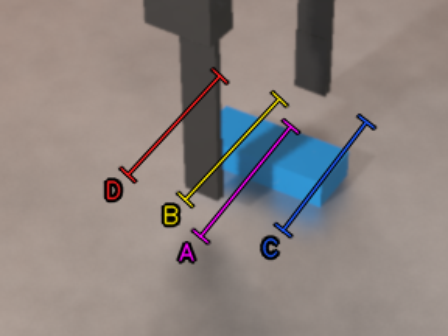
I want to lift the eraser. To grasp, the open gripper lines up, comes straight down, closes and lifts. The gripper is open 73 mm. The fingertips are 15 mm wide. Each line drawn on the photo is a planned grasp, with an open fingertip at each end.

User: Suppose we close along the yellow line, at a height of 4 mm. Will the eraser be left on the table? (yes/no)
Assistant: no
